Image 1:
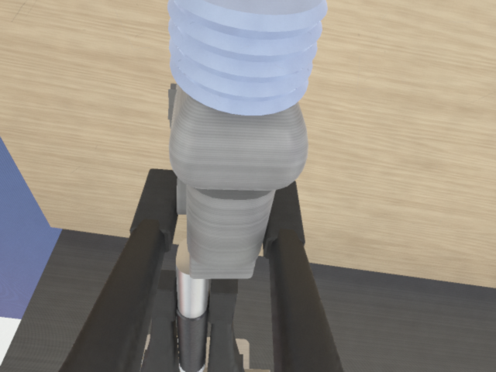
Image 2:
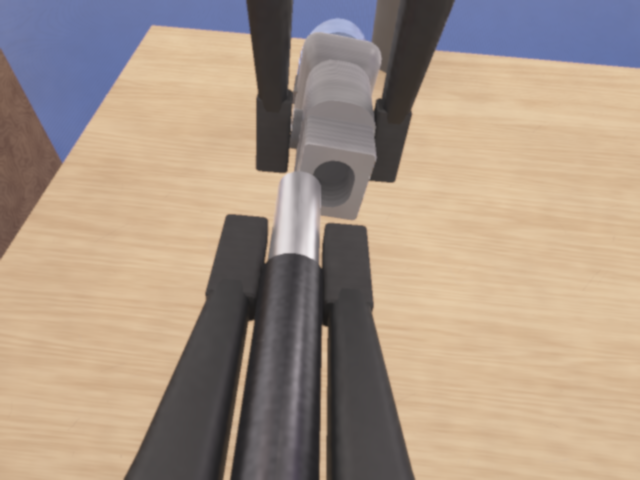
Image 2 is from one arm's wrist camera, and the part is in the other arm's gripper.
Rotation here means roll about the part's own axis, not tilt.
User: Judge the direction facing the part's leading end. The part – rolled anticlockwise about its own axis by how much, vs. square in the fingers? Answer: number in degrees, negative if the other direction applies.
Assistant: -5
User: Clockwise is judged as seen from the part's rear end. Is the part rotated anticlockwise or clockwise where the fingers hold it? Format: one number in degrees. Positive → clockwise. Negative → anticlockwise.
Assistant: -5
